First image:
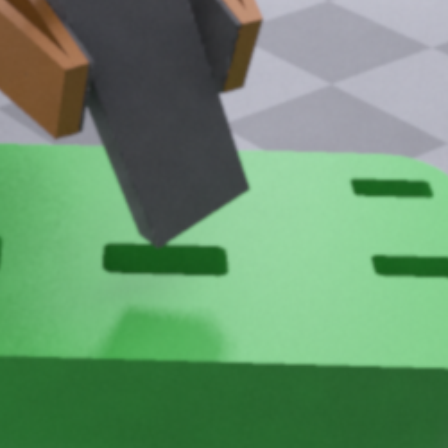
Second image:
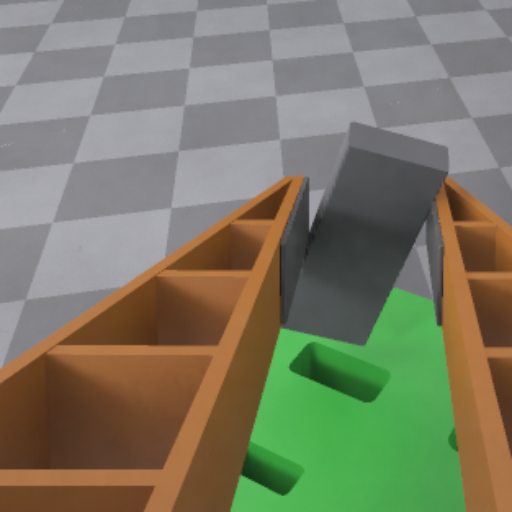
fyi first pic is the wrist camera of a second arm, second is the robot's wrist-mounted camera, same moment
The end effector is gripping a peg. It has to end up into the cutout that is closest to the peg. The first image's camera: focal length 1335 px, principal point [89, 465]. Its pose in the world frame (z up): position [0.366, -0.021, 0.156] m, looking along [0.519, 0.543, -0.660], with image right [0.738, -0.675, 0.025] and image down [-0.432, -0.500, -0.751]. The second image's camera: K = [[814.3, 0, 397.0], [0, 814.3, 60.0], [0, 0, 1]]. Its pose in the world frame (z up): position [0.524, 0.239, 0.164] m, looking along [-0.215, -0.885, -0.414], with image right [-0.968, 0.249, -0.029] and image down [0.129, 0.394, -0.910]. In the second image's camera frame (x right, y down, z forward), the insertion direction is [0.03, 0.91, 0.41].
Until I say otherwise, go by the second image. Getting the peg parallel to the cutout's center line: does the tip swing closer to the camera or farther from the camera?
Closer
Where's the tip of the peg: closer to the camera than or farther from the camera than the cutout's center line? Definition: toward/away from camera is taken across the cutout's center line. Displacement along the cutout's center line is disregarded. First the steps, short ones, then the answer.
The second image: tip at [323, 323], cutout at [339, 371]
The first image: tip at [194, 211], cutout at [165, 259]
Let g be the gap along the axis, d the offset away from the second image's camera, and s the offset to the right in the second image
s ≈ -2.5 mm
In the second image it looks 9.6 mm out along the axis: 0.71 g + 0.71 d + 0.01 s = 9.6
In the first image it looks 8.0 mm out along the axis: 0.84 g - 0.41 d - 0.35 s = 8.0
Solving: g = 10.1 mm, d = 3.4 mm
=> Farther
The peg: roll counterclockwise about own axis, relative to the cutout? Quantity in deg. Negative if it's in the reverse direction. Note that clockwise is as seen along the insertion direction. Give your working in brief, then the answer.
Across its tip, its midline runs from [280, 313] to [366, 333]
Matched to the cutout, that would run from [289, 297] to [359, 349]
So it's rolled about 29° counterclockwise
=> 29
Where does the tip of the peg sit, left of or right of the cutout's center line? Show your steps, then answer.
Tip at [323, 323], cutout at [339, 371]
Gap along the axis ≈ 10.1 mm
Pushed straight in, it lands at [326, 360]
Its miss has a component of 11.7 px left
Scale that way ≈ 4.74 px/mm
Offset = 11.7 / 4.74 = 2.5 mm
=> Left
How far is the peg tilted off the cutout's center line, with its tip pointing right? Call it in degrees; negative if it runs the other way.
-18
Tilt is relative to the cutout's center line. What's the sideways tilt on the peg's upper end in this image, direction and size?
Right, 18°
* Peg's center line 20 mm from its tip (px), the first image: [155, 105]
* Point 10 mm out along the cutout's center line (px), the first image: [169, 207]
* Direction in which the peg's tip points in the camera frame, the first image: [0.35, 0.69, 0.64]
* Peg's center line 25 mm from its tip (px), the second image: [358, 243]
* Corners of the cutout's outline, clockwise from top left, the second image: [310, 339], [394, 372], [371, 405], [285, 369]
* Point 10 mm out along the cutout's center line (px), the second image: [336, 334]
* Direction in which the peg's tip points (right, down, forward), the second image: [-0.31, 0.79, 0.53]
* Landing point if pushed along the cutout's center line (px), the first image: [189, 264]
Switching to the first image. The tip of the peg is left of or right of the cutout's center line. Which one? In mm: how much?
4.2 mm right
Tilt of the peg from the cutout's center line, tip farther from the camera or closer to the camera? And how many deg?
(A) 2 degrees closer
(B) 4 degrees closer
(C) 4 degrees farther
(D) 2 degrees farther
C
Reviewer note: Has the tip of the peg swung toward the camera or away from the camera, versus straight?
The tip has swung 4° away from the camera.
